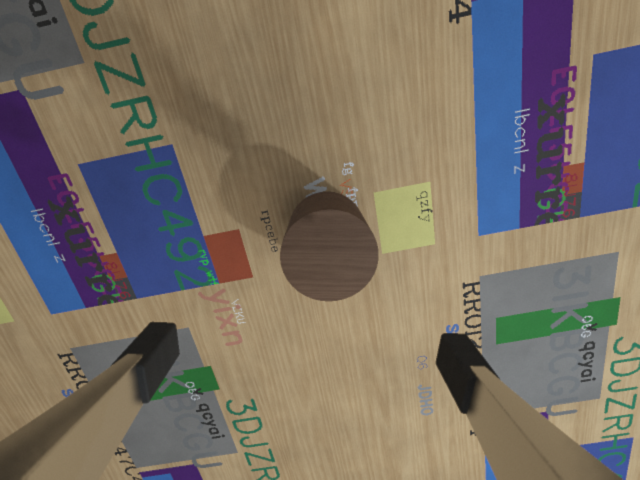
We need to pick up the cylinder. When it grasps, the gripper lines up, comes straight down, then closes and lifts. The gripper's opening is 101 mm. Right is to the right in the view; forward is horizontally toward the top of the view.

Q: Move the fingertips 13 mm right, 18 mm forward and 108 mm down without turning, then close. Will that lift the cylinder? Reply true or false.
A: true

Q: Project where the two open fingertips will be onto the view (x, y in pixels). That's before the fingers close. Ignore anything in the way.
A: [259, 221] and [402, 227]

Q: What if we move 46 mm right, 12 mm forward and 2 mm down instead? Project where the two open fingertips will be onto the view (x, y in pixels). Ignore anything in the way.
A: [296, 308] and [558, 318]

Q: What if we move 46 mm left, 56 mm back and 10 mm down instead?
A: [109, 425] and [320, 432]

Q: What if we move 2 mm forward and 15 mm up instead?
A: [158, 360] and [454, 371]

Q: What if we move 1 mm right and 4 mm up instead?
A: [175, 346] and [443, 356]
